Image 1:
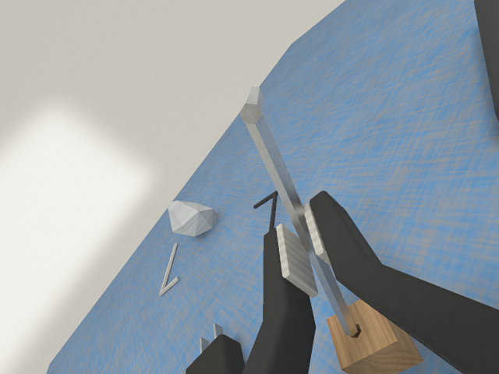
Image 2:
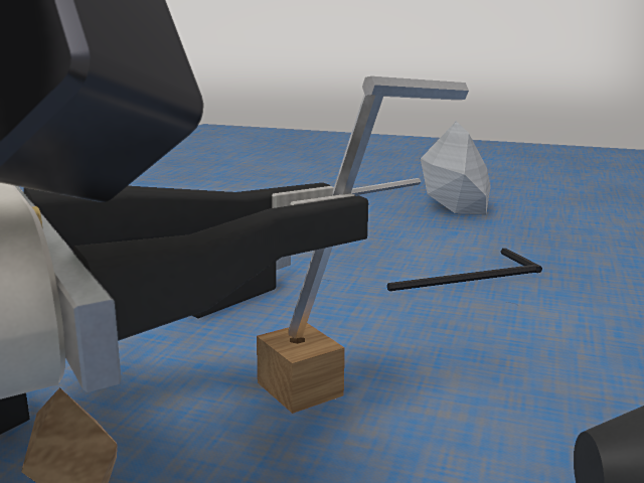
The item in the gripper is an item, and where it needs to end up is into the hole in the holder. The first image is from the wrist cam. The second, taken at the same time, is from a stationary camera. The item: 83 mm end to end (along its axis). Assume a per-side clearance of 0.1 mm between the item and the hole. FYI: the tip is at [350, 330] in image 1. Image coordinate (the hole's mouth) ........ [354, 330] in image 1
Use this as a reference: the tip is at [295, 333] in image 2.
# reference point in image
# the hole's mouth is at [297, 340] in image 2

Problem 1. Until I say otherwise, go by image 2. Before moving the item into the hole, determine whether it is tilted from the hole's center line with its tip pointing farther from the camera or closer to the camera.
Farther

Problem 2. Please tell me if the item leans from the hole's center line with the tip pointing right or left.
Left

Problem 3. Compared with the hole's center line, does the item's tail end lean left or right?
Right

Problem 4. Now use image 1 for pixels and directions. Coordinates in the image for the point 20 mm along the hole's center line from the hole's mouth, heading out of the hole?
[317, 304]

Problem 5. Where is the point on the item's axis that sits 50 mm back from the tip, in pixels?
[298, 215]

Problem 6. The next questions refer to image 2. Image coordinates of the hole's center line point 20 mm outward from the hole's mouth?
[297, 278]

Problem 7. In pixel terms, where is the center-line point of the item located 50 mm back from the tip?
[341, 193]

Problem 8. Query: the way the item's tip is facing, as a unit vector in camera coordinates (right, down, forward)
[-0.26, 0.81, 0.53]

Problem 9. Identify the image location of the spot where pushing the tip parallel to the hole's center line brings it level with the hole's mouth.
[295, 340]

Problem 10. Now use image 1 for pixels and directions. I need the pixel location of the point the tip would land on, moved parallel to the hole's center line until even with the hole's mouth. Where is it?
[354, 332]

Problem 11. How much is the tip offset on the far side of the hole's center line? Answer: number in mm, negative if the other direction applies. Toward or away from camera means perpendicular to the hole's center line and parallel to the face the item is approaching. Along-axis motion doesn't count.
-0.2

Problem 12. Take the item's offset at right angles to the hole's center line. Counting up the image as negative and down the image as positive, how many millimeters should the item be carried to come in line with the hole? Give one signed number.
-0.6 mm

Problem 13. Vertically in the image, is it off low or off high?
Low
